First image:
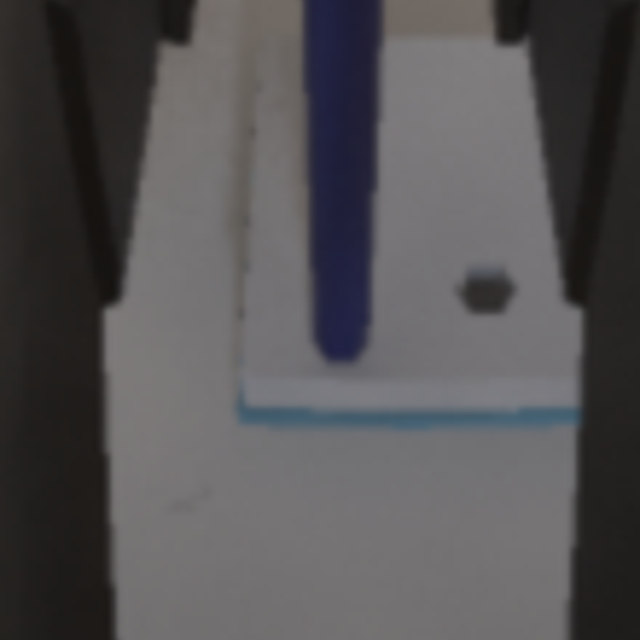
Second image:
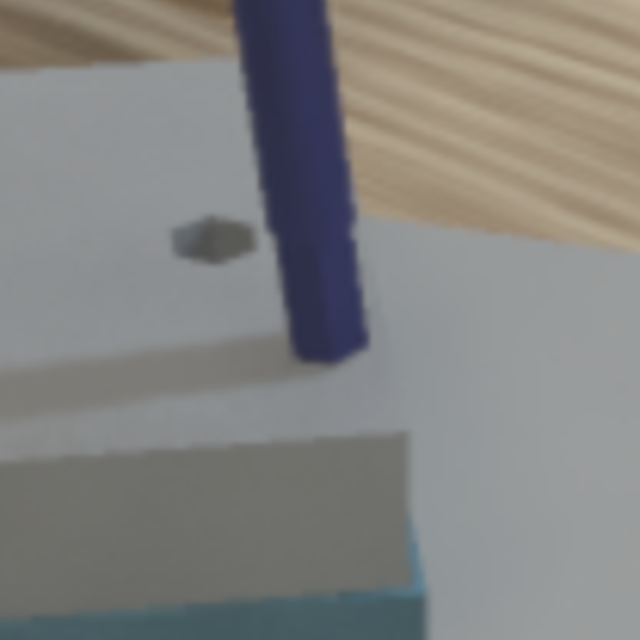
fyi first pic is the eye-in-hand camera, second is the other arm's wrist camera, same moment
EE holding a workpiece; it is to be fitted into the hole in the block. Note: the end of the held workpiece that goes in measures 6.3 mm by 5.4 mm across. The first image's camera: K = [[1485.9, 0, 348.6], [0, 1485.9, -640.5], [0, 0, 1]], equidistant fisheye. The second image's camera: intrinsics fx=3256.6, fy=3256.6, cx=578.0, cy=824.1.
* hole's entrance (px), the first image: (485, 289)
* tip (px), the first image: (341, 343)
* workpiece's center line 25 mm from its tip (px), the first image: (341, 247)
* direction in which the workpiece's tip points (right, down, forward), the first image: [-0.01, 0.88, 0.48]
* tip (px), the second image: (329, 345)
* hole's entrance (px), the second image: (213, 240)
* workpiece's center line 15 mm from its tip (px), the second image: (302, 157)
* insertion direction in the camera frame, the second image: [-0.02, 0.76, 0.65]
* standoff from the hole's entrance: 0 mm
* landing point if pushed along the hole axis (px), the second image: (329, 349)
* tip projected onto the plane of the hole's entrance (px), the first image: (341, 344)
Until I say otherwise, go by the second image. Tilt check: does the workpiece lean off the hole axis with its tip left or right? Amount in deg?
5° right
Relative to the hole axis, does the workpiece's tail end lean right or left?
left
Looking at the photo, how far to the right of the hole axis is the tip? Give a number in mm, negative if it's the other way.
8
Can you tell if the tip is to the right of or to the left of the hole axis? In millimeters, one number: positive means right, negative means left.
8
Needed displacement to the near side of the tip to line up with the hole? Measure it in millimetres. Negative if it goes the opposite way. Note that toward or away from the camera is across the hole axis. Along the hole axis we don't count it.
-16
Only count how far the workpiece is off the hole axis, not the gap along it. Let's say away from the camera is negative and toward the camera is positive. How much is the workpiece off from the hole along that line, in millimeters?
+16 mm
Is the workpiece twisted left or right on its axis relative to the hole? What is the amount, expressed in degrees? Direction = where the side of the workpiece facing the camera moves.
1° right
